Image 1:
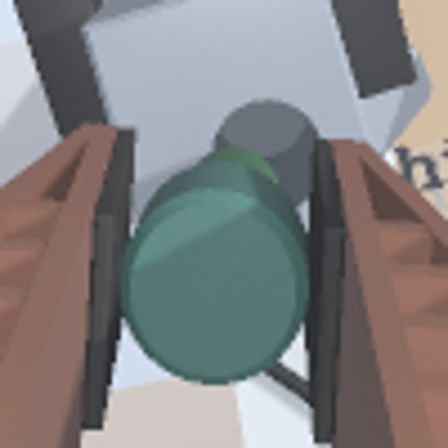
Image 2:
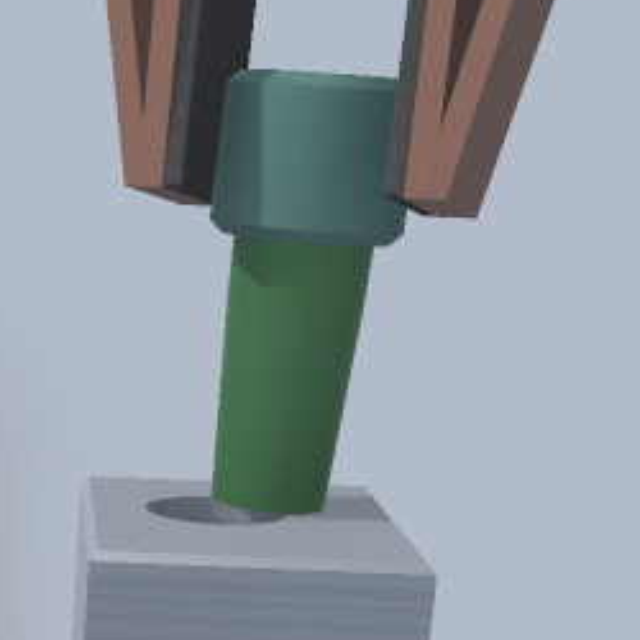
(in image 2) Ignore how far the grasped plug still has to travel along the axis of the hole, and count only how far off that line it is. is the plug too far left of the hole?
no
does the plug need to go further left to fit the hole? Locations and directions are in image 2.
yes
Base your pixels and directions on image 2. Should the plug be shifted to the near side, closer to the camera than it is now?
Yes
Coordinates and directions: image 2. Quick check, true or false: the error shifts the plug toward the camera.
False
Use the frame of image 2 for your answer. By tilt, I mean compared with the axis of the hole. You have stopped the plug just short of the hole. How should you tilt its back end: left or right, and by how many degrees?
Left, 3°
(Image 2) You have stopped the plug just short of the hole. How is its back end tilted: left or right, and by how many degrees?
Right, 3°
